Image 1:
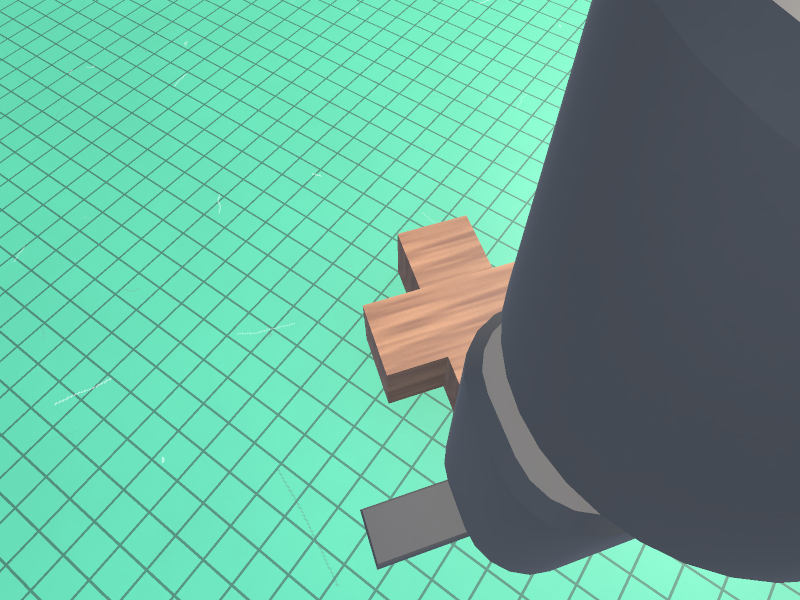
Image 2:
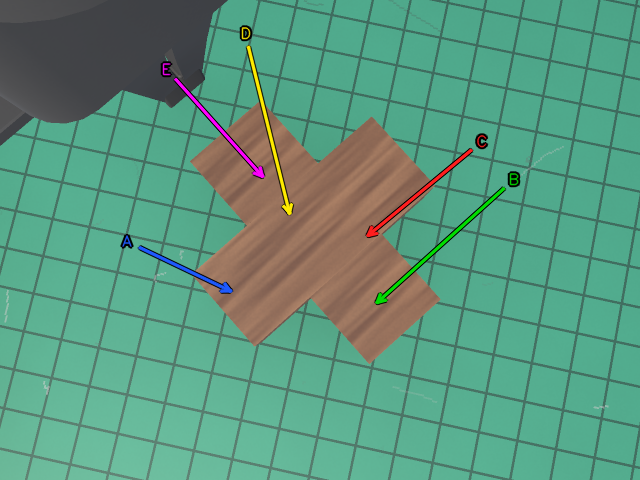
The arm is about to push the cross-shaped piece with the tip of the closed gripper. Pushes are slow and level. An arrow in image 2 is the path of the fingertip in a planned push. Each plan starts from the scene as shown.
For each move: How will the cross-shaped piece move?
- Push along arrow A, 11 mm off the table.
It slides, and turns counterclockwise by about 15° (seen from above).
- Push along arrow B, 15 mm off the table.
It slides, and turns clockwise by about 25° (seen from above).
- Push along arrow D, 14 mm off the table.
It slides, and turns counterclockwise by about 10° (seen from above).
